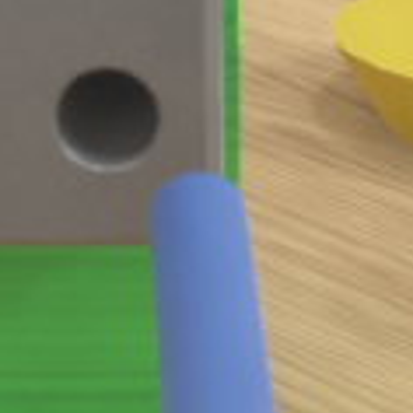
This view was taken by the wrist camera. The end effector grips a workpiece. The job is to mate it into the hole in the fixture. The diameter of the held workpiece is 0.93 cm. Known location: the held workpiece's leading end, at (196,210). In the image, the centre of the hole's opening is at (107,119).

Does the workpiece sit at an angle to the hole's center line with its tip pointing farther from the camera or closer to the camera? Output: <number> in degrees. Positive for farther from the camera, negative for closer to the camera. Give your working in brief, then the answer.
If it were straight, the workpiece would be seen about 22° from end-on
It's seen about 31° from end-on
Its back end leans 31 - 22 = 9° farther from the camera, so its tip points closer to the camera
Final answer: -9
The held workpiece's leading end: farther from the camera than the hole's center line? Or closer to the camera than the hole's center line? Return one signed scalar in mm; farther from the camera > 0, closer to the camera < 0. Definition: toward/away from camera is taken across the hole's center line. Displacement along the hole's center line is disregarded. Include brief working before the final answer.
Tip at (196,210), hole at (107,119)
Gap along the axis ≈ 29.3 mm
Pushed straight in, it lands at (203,111)
Its miss has a component of 21.0 px closer to the camera
Scale that way ≈ 8.47 px/mm
Offset = 21.0 / 8.47 = 2.5 mm
Final answer: -2.5
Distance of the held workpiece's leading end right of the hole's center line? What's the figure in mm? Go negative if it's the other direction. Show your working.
Tip at (196,210), hole at (107,119)
Gap along the axis ≈ 29.3 mm
Pushed straight in, it lands at (203,111)
Its miss has a component of 94.0 px right
Scale that way ≈ 8.98 px/mm
Offset = 94.0 / 8.98 = 10.5 mm
Final answer: +10.5
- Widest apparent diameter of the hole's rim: 103 px
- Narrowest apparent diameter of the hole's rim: 96 px
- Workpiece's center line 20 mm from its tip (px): (209,329)
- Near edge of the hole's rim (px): (113,70)
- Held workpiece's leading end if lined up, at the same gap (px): (86,219)
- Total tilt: 10°
